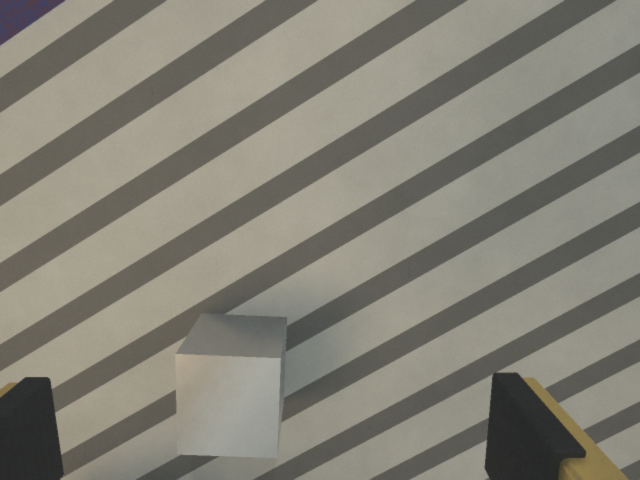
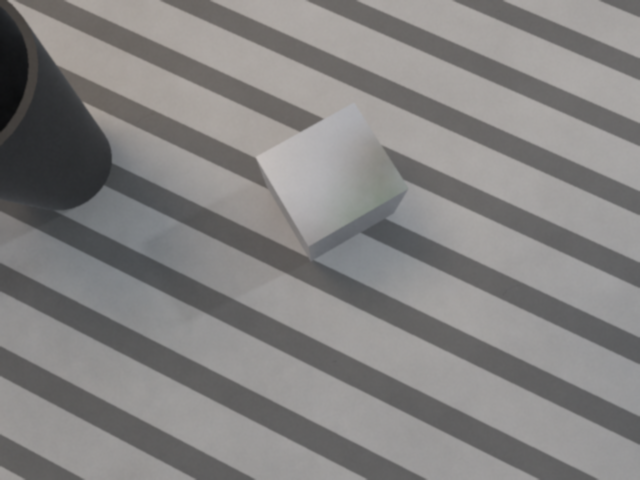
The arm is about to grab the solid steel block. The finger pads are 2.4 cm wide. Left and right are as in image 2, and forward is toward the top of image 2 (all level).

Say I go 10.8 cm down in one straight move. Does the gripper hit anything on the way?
No.
